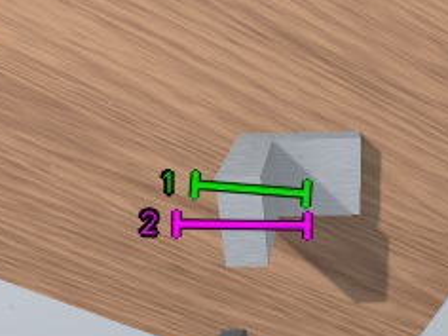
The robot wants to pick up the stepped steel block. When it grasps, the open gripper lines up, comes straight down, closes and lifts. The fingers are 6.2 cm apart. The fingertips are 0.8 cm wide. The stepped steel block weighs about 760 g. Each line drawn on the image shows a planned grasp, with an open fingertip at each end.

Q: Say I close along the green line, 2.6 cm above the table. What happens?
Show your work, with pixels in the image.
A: Open fingertips: (195, 184) and (306, 193)
Way in: clear.
The fingers overlap it by 3.8 cm from their tips.
Width at the pads: 2.2 cm
Once gripped, the pads press on it head-on.
Weight: about 760 g
Center of mass: (274, 187), 1.1 cm horizontally from the middle of where it's gripped
The pads can hold that.
Answer: It's held firmly, and lifts cleanly.
